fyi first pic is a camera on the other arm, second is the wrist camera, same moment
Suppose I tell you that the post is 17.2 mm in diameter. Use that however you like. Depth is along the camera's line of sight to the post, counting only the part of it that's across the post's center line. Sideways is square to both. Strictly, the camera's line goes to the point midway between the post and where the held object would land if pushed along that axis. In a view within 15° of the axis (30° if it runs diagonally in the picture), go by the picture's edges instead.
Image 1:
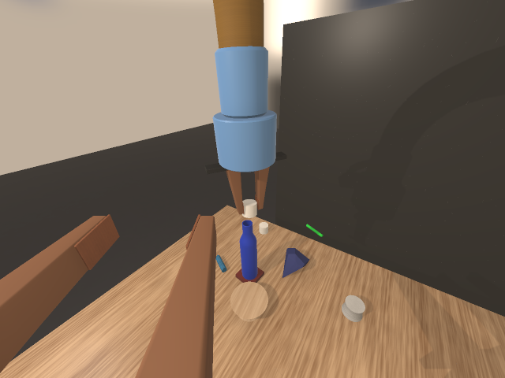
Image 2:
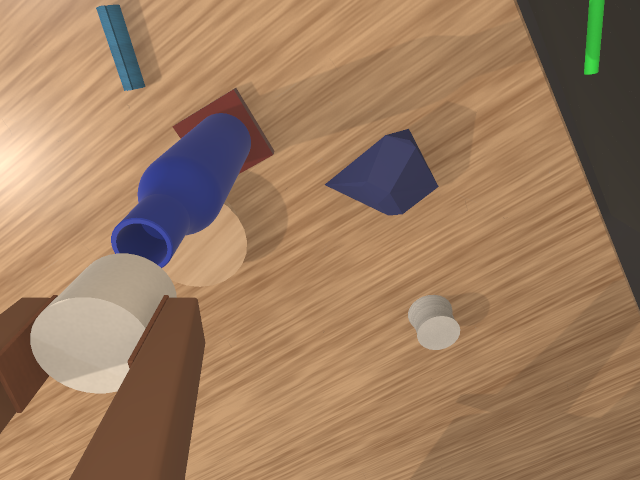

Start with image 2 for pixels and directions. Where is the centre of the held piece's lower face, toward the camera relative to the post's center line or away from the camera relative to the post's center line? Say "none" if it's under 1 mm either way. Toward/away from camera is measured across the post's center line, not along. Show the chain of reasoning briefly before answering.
Image 2: leading end at (129, 295), post at (141, 246)
Image 1: leading end at (249, 214), post at (247, 223)
Let g be the gap along the axis, d the offset away from image 2's camera, and s the offset to the right in image 2
s ≈ 4.7 mm
In image 2 it looks 11.5 mm out along the axis: 0.57 g + 0.82 d - 0.03 s = 11.5
In image 1 it looks 13.6 mm out along the axis: 0.77 g - 0.59 d - 0.24 s = 13.6
Solving: g = 19.6 mm, d = 0.6 mm
Answer: none

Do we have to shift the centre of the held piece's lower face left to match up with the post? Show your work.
Leading end at (129, 295), post at (141, 246)
Gap along the axis ≈ 19.5 mm
Pushed straight on, it lands at (155, 256)
Its miss has a component of 17.4 px right
Scale that way ≈ 3.69 px/mm
Offset = 17.4 / 3.69 = 4.7 mm
Answer: yes

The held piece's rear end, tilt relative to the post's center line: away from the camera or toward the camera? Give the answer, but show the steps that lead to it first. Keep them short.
If it were straight, the held piece would be seen about 41° from end-on
It's seen about 35° from end-on
Its rear end leans 41 - 35 = 6° toward the camera, so its leading end points away from the camera
Answer: toward

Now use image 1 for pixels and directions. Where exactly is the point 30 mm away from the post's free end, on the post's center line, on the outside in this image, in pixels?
(246, 208)

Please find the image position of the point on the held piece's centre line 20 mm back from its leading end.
(249, 202)

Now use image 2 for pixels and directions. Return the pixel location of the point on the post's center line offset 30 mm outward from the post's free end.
(91, 310)

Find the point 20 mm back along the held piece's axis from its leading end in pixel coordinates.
(94, 345)

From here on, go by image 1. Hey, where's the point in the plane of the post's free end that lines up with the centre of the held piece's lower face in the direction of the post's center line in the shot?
(249, 223)
